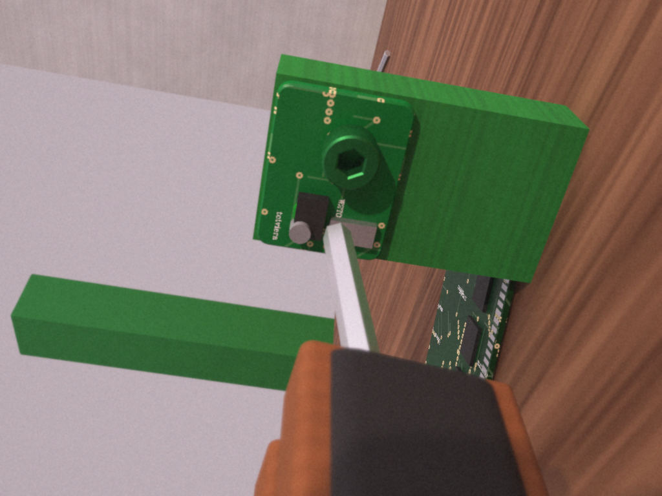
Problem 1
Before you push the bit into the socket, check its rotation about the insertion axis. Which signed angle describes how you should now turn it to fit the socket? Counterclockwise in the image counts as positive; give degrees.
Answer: +6°
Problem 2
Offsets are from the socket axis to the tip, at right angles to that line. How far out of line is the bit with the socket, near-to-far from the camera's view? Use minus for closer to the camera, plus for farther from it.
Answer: +5 mm
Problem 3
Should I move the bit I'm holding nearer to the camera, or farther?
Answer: I should move it nearer.
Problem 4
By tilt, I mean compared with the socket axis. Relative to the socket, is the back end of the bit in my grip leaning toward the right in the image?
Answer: Yes
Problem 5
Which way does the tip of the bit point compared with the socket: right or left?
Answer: Left
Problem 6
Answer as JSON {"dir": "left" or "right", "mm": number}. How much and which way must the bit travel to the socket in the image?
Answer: {"dir": "right", "mm": 3}
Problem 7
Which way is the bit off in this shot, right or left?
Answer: It's off to the left.
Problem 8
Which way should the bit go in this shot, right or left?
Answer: It should go right.
